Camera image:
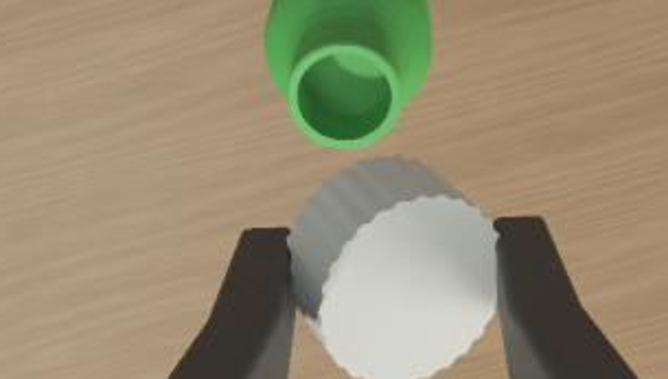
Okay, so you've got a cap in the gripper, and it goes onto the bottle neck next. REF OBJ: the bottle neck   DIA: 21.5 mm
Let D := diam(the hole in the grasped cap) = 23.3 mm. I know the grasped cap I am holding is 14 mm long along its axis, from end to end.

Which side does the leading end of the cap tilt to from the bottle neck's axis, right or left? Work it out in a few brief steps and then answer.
Leading end at (374, 244)
10 mm back along its center line: (404, 278)
If it were straight, that would be at (373, 284)
The difference has a component of 30.5 px right
At about 7.32 px/mm, that's 30.5 / 7.32 = 4.2 mm
Its back end leans asin(4.2 / 10) = 25° that way, so its leading end points left
=> Left
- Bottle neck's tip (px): (344, 97)
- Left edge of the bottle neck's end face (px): (288, 94)
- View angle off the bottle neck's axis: 25°
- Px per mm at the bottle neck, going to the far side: 5.0
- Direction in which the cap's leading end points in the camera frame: [-0.40, -0.23, 0.89]
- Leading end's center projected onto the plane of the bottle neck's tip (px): (375, 99)
